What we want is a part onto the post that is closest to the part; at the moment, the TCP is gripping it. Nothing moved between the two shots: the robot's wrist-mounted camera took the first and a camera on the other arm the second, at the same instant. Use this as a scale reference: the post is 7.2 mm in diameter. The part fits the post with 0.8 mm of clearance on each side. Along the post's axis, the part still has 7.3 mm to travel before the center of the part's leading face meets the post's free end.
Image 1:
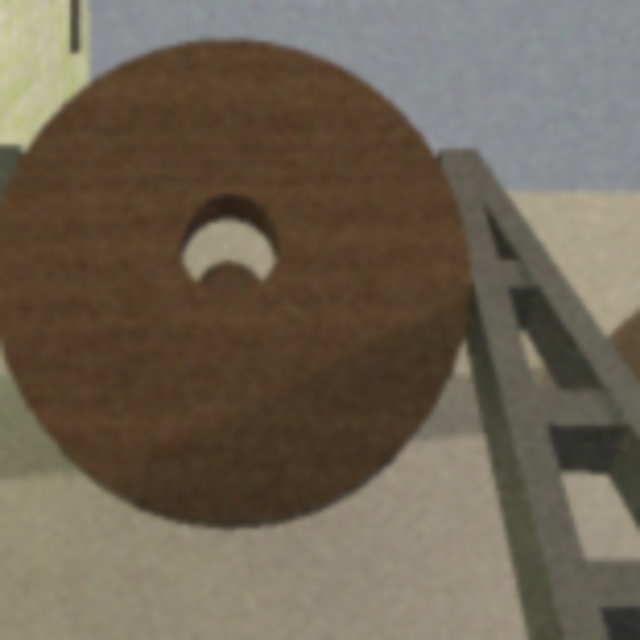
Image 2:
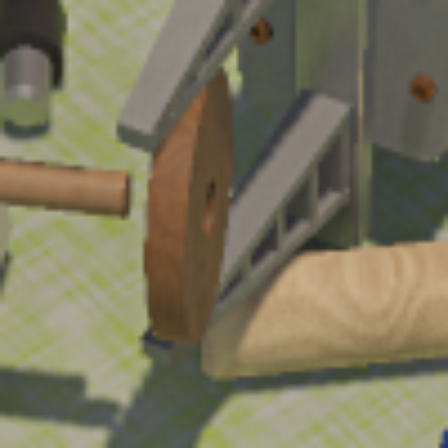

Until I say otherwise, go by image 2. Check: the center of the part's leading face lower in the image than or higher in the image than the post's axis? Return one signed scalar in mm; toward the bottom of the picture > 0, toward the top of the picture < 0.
0.5
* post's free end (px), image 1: [229, 296]
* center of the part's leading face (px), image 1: [228, 266]
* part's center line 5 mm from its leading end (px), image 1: [228, 246]
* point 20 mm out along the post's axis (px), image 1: [230, 219]
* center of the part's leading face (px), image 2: [171, 203]
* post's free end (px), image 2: [128, 195]
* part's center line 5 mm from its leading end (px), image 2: [201, 207]
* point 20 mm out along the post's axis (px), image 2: [248, 209]
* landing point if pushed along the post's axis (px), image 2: [127, 198]
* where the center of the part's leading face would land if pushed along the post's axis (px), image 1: [228, 291]
